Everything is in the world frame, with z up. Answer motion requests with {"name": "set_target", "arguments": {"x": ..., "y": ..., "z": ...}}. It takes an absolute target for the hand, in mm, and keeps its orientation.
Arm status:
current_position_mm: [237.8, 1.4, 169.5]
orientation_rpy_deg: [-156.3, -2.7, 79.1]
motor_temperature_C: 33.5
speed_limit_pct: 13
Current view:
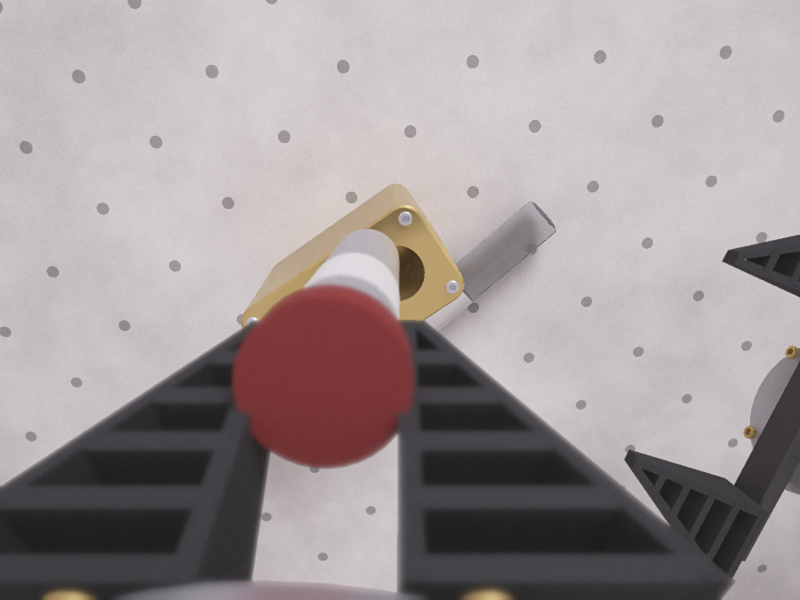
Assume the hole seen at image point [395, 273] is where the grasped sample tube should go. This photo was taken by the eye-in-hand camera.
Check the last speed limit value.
13%

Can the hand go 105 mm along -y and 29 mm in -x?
{"name": "set_target", "arguments": {"x": 208.8, "y": -103.6, "z": 169.5}}
